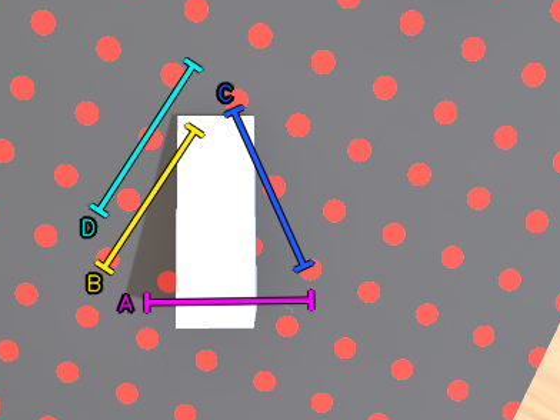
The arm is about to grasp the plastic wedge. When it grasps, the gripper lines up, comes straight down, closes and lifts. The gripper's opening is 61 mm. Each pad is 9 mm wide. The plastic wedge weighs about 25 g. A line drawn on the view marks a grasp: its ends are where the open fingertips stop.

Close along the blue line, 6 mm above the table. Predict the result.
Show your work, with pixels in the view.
Open fingertips: [233, 111] and [303, 266]
Way in: clear.
The fingers overlap it by 5 mm from their tips.
They meet a corner or a slope.
That's too steep for friction to hold.
Answer: It slips out of the fingers as they lift.
